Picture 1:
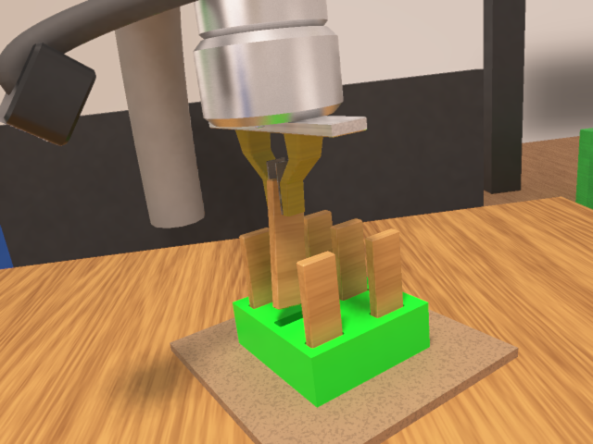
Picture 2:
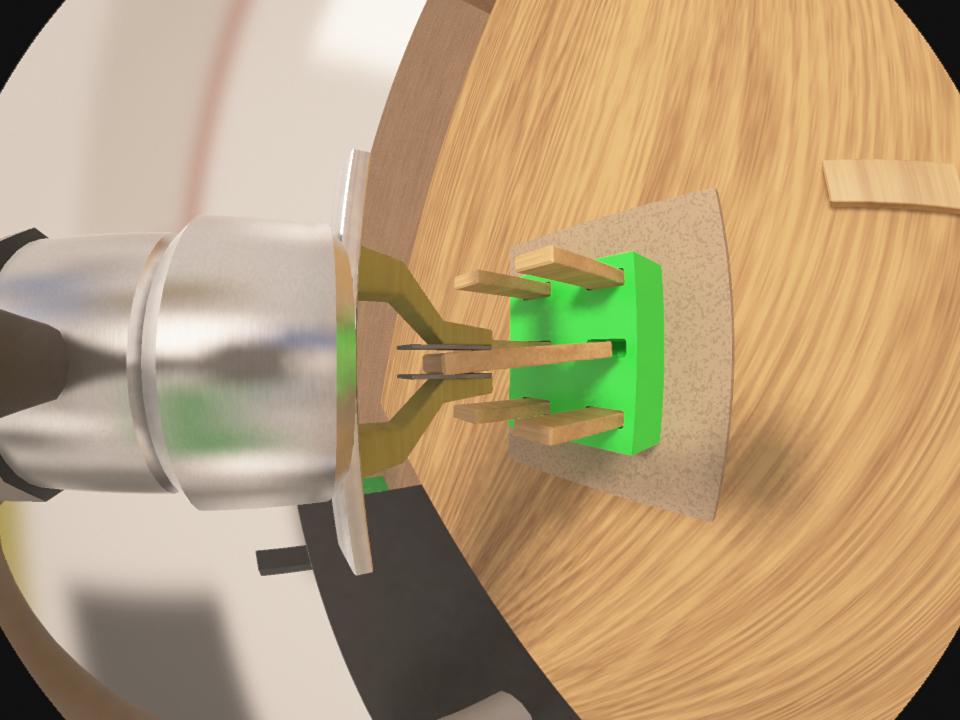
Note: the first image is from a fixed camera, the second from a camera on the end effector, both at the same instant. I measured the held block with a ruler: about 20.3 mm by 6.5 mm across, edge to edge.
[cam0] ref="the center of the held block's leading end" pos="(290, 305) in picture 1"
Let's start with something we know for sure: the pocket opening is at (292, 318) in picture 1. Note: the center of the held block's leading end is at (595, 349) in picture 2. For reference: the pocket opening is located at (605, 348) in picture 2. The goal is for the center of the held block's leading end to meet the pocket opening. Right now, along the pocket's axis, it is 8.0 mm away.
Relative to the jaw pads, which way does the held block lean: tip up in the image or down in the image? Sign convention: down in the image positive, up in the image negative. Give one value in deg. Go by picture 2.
-4.3
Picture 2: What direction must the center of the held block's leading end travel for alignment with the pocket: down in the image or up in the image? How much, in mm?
Up, 1.0 mm
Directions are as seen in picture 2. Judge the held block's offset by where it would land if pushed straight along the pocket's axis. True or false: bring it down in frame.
False
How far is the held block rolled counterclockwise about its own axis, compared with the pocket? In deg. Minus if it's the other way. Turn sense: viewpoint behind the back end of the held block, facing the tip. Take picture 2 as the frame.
1.4
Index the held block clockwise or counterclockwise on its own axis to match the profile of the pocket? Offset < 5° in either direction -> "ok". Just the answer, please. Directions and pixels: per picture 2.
ok
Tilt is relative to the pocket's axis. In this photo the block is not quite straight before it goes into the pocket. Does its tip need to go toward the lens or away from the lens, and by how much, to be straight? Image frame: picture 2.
Away from the lens, 7.7°
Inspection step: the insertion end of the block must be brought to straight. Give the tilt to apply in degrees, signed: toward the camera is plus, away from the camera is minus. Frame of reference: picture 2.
-7.7°
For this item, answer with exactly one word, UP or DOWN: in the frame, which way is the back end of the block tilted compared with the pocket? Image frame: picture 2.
DOWN
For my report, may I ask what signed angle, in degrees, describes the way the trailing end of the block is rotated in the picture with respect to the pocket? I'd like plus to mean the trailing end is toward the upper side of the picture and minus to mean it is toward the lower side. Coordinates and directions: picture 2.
-4.7°
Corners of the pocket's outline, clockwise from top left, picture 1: (272, 322), (304, 309), (312, 314), (280, 327)
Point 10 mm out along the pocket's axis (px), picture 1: (290, 302)
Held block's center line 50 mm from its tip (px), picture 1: (286, 220)
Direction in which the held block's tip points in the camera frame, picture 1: [0.04, 0.98, 0.17]
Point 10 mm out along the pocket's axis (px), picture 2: (593, 347)
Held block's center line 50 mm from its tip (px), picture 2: (496, 358)
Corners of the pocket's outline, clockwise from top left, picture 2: (586, 339), (626, 338), (626, 357), (586, 356)
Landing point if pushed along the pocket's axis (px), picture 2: (605, 350)
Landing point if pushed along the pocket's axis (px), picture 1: (291, 317)
